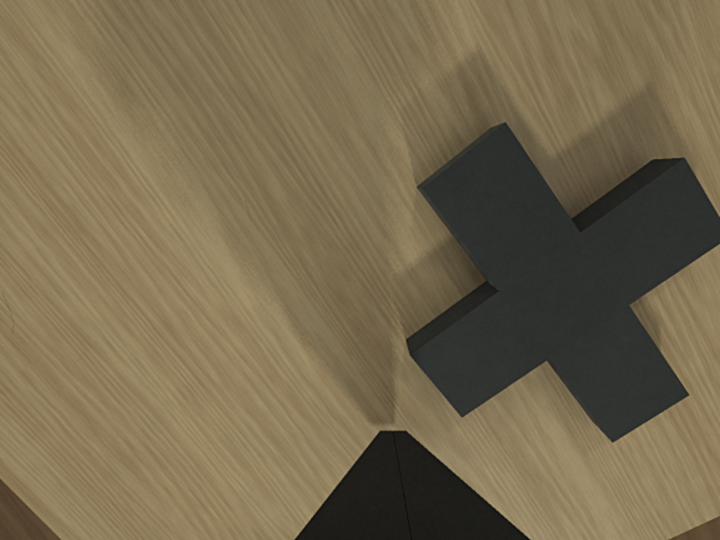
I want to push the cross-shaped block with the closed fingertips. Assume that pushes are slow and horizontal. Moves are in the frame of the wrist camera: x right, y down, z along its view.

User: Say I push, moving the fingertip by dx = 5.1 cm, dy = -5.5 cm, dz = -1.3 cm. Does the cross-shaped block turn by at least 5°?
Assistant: No
